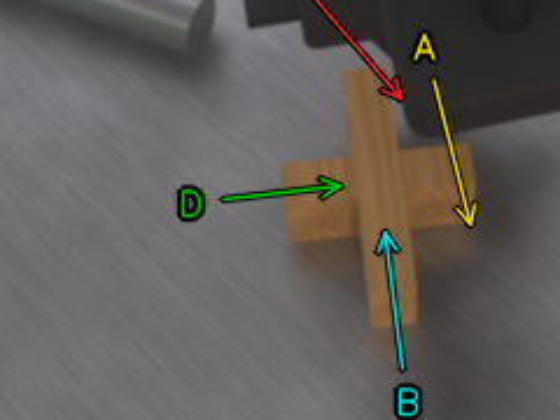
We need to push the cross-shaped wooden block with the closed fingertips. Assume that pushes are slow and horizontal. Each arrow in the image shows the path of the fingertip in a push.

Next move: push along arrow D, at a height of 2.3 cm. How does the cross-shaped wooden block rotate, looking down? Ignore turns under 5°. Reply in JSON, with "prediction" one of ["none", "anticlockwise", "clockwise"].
{"prediction": "none"}
